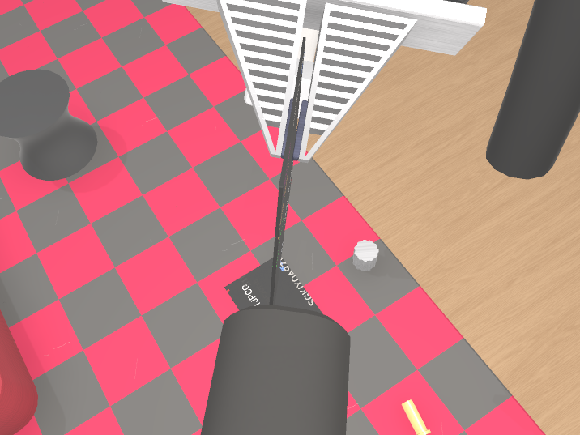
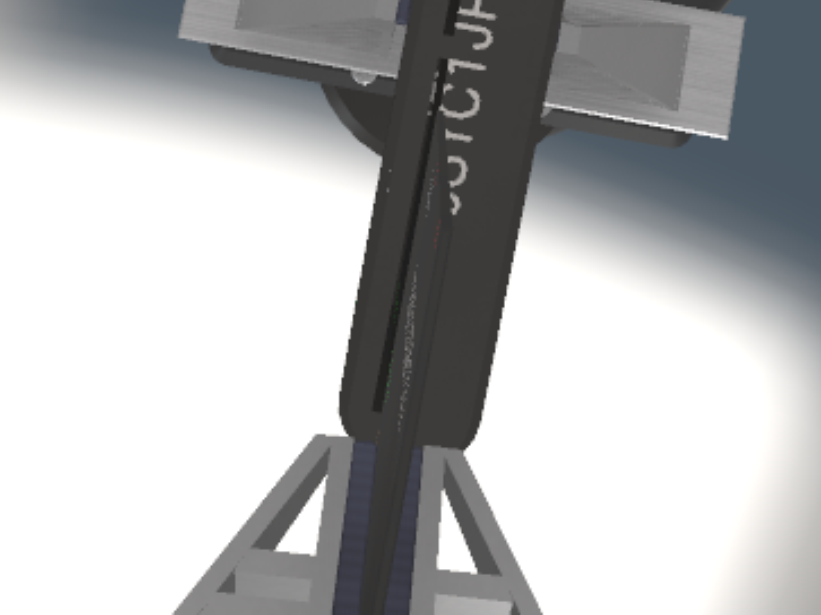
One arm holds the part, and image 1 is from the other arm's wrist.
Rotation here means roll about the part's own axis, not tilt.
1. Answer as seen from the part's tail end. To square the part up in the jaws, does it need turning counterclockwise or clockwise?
counterclockwise
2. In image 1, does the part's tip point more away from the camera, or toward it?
toward
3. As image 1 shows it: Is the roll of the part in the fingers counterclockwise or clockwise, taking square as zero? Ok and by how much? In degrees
counterclockwise, 4.4°
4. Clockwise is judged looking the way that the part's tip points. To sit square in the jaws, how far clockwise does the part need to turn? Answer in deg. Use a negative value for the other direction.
-4.4
